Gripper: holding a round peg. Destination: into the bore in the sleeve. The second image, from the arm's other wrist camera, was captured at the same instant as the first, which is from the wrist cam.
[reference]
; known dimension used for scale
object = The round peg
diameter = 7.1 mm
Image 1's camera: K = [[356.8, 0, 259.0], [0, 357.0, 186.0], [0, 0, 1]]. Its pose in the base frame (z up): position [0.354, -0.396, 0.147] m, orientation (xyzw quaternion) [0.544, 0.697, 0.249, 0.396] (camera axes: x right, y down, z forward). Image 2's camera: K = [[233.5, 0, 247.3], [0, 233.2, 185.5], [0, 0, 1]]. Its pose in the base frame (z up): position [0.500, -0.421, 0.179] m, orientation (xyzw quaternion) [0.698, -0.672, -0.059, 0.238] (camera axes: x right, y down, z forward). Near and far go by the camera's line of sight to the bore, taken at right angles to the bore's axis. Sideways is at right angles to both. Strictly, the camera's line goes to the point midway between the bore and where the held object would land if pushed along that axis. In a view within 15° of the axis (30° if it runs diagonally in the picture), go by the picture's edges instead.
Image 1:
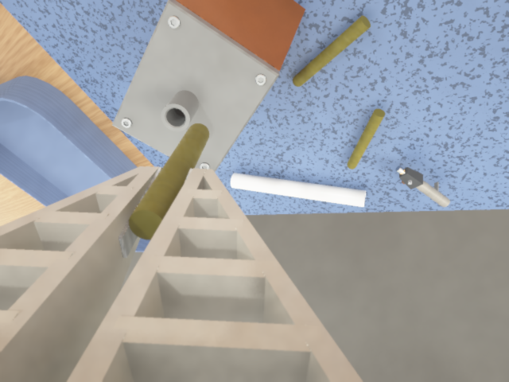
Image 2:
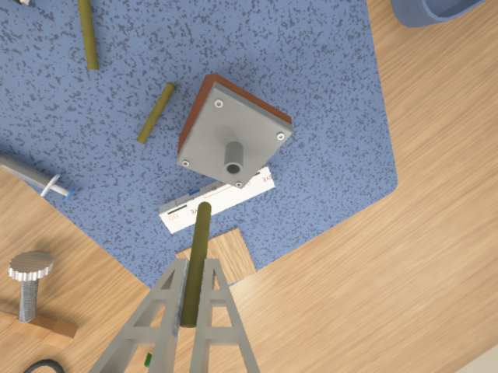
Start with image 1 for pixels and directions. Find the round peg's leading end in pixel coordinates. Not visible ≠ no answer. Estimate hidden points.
(200,130)

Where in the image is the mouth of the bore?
(175,118)

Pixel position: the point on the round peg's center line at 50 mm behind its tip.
(154,211)

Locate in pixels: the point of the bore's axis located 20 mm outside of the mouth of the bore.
(161,138)

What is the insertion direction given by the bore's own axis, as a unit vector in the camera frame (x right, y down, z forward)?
[0.04, -0.51, 0.86]

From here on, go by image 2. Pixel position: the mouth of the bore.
(233,169)

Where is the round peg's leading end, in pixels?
(205,202)

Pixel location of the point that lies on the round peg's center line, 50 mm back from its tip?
(191,311)

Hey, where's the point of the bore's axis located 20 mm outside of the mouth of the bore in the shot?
(231,197)

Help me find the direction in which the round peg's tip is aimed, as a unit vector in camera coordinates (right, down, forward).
[-0.01, -0.78, 0.63]

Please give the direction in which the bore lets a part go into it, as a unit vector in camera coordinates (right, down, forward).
[0.00, -0.75, 0.66]

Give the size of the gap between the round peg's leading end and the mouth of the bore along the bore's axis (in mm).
20.4 mm

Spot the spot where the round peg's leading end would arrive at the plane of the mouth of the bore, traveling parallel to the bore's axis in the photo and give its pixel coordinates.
(209,174)

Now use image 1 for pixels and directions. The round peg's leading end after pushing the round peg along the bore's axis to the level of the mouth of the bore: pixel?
(210,110)

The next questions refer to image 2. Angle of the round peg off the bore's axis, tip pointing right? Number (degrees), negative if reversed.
-0.7

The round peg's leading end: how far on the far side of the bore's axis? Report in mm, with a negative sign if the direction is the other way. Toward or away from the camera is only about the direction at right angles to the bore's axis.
5.7

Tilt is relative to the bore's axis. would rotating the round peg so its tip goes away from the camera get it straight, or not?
yes

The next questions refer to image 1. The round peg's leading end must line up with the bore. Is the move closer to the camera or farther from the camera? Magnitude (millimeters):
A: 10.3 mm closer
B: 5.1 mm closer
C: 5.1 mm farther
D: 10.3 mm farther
D

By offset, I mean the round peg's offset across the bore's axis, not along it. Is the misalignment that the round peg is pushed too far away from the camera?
No

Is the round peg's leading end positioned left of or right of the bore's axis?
Right
